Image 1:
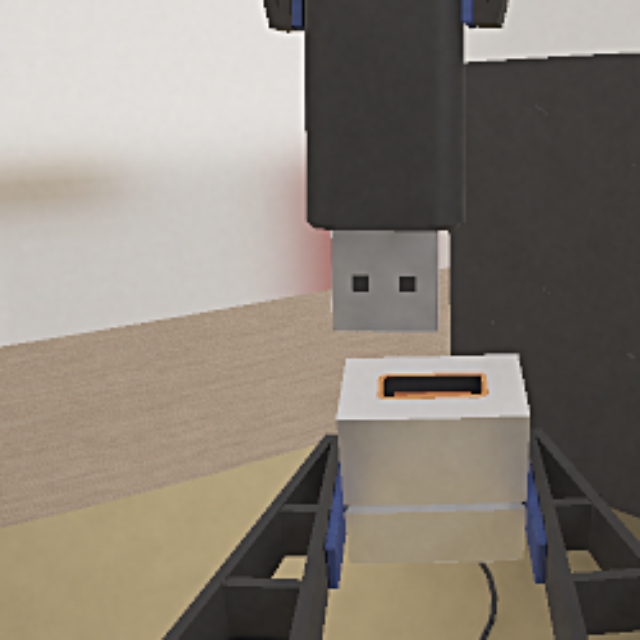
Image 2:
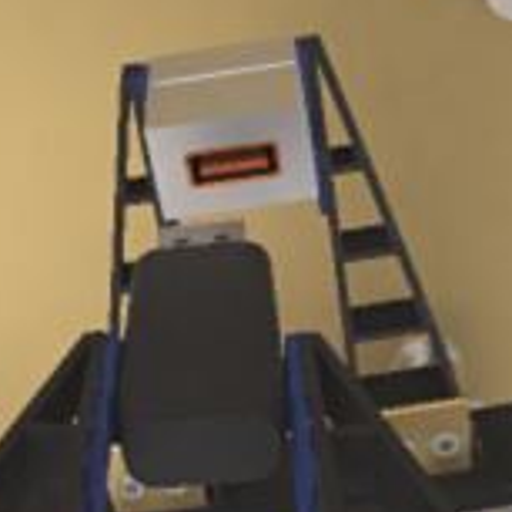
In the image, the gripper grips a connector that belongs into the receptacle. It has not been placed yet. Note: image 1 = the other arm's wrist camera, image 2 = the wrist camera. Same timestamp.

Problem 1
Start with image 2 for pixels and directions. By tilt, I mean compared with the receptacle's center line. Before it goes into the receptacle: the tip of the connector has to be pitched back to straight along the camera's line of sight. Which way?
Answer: Toward the lens

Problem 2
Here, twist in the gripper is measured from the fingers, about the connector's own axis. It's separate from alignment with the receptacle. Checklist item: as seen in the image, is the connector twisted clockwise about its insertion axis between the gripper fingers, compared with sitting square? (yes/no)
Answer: No

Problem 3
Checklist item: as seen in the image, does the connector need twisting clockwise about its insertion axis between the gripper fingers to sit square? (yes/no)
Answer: Yes

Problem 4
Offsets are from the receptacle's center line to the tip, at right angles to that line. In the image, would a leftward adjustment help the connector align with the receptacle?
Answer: No

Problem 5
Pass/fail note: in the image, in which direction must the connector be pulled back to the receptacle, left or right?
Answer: Right

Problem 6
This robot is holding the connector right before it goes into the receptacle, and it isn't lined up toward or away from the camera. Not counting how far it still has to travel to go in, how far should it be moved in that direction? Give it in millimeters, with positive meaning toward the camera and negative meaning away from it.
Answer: +5.1 mm

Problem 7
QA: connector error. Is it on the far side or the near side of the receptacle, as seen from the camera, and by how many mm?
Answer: Far side, 5.1 mm
